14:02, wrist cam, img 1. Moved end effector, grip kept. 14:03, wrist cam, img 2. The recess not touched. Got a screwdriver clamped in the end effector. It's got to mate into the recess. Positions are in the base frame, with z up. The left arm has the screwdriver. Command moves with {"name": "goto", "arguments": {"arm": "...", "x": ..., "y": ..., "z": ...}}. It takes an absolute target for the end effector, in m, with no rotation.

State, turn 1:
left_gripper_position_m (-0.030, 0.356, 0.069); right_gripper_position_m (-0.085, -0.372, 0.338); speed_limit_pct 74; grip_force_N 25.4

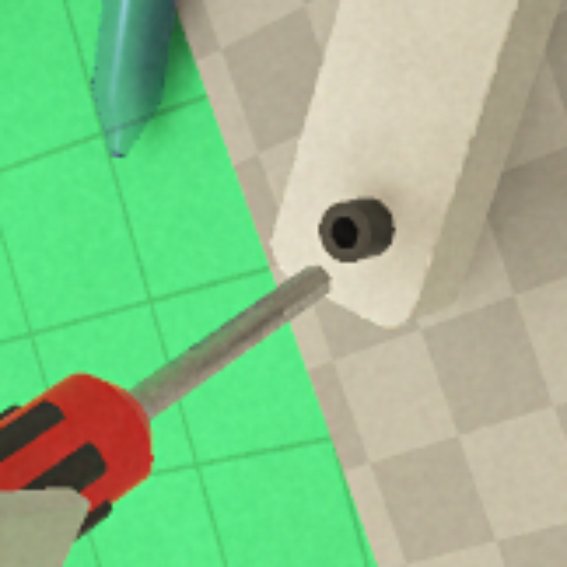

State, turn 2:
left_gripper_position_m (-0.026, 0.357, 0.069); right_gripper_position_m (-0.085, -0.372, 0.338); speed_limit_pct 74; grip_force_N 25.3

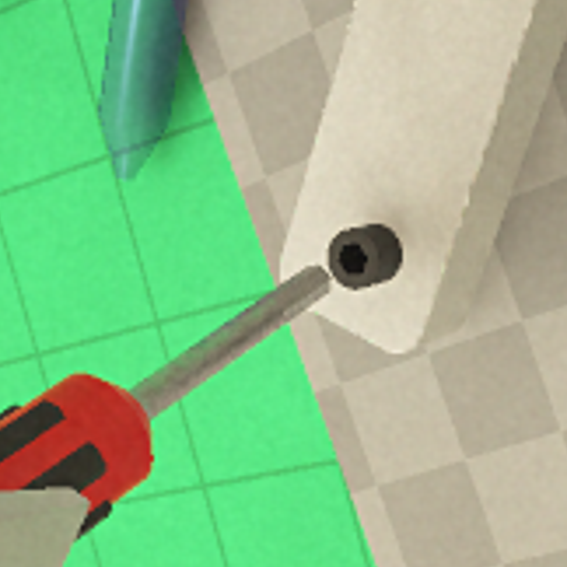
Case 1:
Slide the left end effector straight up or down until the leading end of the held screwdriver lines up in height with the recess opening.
{"name": "goto", "arguments": {"arm": "left", "x": -0.026, "y": 0.357, "z": 0.058}}
